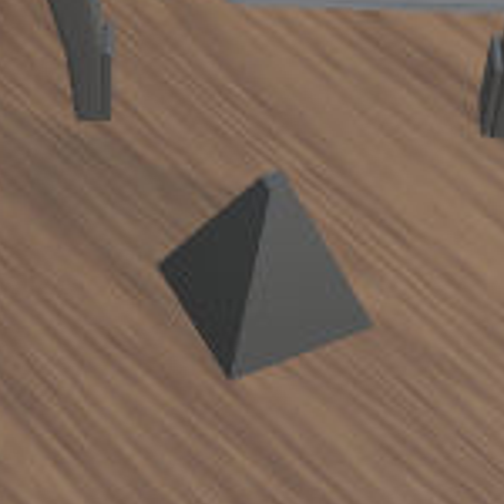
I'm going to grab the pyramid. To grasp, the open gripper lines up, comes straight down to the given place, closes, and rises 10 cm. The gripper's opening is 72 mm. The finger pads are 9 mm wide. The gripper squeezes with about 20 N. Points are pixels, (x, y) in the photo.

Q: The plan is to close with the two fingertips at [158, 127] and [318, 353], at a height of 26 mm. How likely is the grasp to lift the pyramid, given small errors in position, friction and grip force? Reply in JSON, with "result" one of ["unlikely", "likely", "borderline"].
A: {"result": "borderline"}
